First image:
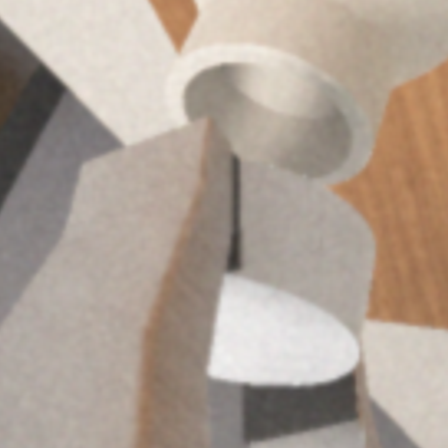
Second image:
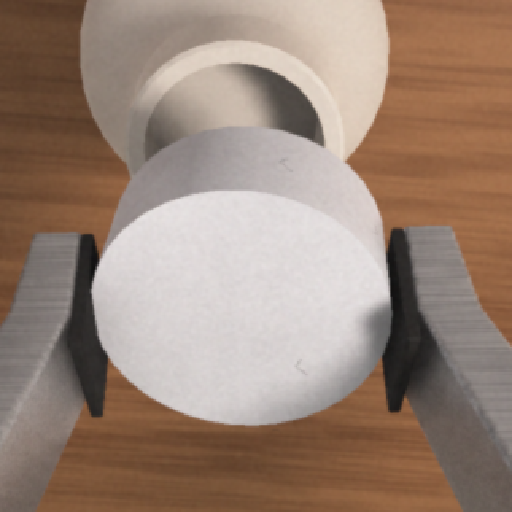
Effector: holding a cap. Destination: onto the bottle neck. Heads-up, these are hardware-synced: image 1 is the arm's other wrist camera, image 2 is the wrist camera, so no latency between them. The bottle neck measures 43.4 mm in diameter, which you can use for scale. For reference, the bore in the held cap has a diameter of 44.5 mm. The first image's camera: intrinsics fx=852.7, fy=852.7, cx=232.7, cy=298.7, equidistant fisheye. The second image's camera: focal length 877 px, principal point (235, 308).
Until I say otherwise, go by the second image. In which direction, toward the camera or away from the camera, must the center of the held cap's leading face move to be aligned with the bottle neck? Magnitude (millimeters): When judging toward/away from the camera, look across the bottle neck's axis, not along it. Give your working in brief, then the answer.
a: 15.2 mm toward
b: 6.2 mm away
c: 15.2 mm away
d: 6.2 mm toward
The second image: leading end at (247, 248), bottle neck at (234, 152)
The first image: leading end at (244, 231), bottle neck at (265, 124)
Let g be the gap along the axis, d the offset away from the second image's camera, and s the offset to the right in the second image
s ≈ 2.2 mm
In the second image it looks 16.4 mm out along the axis: 0.39 g + 0.92 d - 0.01 s = 16.4
In the first image it looks 18.9 mm out along the axis: 0.81 g - 0.37 d - 0.46 s = 18.9
Solving: g = 27.4 mm, d = 6.2 mm
Answer: d
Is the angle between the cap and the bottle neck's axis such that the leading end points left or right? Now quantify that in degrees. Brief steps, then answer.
Leading end at (247, 248)
10 mm back along its center line: (244, 282)
If it were straight, that would be at (248, 277)
The difference has a component of 4.8 px left
At about 6.06 px/mm, that's 4.8 / 6.06 = 0.8 mm
Its tail end leans asin(0.8 / 10) = 5° that way, so its leading end points right
Answer: 5° right
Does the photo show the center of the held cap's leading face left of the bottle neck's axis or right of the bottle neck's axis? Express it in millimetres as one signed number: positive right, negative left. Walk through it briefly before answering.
Leading end at (247, 248), bottle neck at (234, 152)
Gap along the axis ≈ 27.4 mm
Pushed straight on, it lands at (246, 180)
Its miss has a component of 11.2 px right
Scale that way ≈ 5.04 px/mm
Offset = 11.2 / 5.04 = 2.2 mm
Answer: 2.2
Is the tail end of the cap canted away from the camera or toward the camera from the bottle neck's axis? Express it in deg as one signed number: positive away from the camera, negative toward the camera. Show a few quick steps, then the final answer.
If it were straight, the cap would be seen about 29° from end-on
It's seen about 35° from end-on
Its tail end leans 35 - 29 = 6° away from the camera, so its leading end points toward the camera
Answer: 6
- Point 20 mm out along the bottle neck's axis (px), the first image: (233, 205)
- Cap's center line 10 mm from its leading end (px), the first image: (232, 281)
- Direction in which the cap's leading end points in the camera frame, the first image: [0.21, -0.89, 0.40]
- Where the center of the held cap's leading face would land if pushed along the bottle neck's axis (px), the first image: (288, 115)
